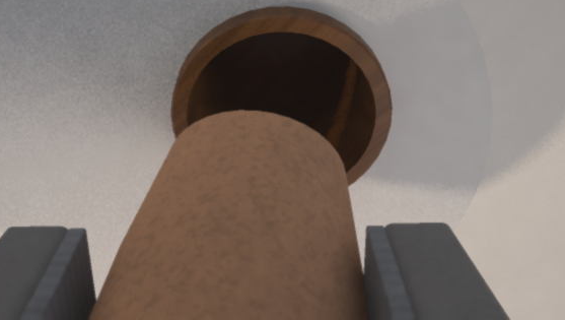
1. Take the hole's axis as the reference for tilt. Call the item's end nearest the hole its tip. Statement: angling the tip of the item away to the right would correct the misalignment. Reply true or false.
false
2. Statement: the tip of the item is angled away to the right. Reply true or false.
true
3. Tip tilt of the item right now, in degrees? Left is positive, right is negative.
-6°
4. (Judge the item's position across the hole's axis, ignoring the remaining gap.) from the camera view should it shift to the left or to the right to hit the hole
to the right
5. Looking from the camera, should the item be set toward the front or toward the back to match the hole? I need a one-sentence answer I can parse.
It should be set toward the front.
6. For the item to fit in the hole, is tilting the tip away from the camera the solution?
Yes
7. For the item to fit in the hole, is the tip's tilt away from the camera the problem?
No
